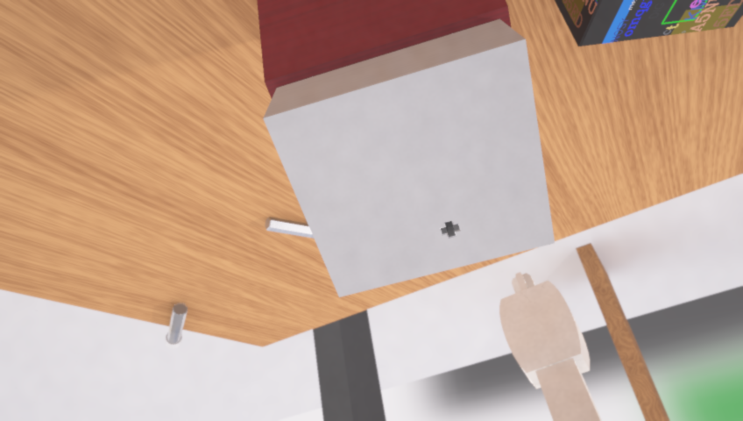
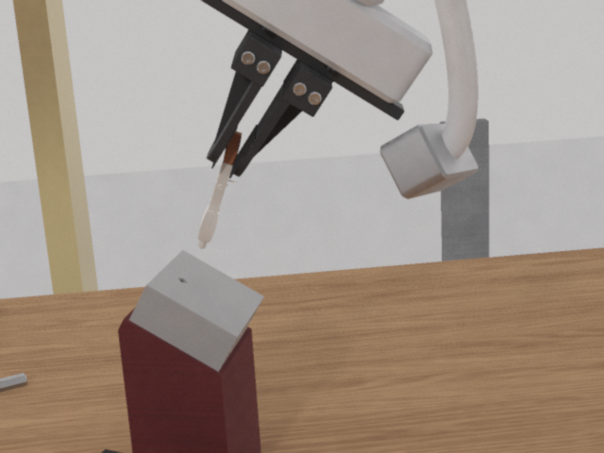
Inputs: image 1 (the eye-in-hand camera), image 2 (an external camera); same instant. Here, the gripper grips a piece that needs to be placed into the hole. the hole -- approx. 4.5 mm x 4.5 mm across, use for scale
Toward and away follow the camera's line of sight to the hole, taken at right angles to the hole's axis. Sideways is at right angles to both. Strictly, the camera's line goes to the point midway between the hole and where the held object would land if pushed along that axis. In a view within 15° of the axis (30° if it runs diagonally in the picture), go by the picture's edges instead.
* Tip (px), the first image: (520, 277)
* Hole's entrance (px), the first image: (450, 229)
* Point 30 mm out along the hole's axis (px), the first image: (474, 311)
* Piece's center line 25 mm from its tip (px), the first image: (565, 390)
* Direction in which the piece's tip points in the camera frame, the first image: [-0.07, -0.63, 0.77]
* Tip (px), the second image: (201, 247)
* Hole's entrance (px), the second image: (182, 280)
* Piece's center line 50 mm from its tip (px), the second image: (229, 156)
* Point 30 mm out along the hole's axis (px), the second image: (207, 232)
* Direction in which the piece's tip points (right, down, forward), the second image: [-0.31, 0.89, 0.33]
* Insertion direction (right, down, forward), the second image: [-0.46, 0.82, 0.34]
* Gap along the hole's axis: 25.9 mm
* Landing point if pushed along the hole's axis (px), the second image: (179, 289)
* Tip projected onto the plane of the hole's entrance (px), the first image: (491, 211)
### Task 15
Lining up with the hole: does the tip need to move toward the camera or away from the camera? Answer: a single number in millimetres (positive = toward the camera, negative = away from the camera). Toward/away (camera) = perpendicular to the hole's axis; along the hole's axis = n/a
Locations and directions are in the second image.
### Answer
-10.7
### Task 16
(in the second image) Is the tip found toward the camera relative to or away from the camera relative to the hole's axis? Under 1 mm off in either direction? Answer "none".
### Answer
Toward
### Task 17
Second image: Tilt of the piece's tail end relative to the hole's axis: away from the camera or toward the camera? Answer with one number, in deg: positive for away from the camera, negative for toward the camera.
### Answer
1.2
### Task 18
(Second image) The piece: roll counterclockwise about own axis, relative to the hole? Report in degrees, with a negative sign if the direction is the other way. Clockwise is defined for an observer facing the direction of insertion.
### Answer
13.2
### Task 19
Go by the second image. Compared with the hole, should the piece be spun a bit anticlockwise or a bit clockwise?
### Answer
clockwise
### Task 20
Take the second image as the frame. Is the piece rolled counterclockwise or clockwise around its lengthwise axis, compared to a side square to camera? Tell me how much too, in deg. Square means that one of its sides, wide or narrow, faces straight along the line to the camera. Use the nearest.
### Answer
Unclear from this view: somewhere between 43.0° clockwise and 16.0° counterclockwise. A closer look or another angle would help.
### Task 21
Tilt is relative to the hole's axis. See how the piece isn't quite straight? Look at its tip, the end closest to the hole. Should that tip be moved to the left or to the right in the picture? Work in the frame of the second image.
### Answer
Left
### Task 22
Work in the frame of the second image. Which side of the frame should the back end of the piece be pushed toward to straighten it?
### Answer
Right
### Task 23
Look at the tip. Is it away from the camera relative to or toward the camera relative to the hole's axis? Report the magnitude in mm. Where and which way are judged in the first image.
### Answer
Toward, 1.2 mm
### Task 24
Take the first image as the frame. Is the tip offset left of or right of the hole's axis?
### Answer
Right
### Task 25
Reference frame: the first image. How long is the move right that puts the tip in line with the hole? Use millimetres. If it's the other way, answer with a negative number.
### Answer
-10.7
